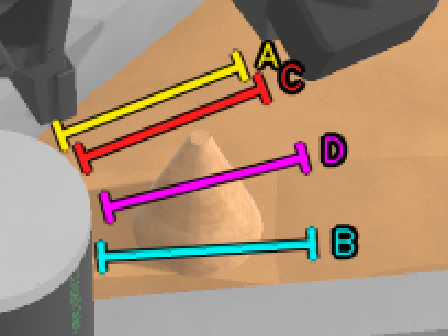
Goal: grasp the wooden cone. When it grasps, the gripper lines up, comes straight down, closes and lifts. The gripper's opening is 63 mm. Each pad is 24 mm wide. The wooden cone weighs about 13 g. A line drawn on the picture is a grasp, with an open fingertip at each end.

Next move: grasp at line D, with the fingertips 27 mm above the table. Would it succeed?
Yes.
